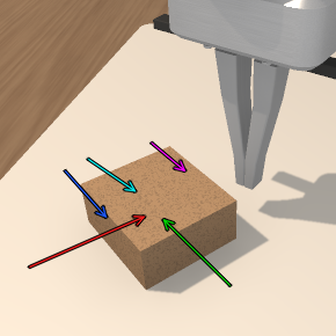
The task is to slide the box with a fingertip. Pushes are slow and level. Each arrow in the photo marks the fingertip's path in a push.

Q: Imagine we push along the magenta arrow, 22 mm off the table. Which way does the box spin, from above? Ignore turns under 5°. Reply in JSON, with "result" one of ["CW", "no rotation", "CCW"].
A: {"result": "CW"}
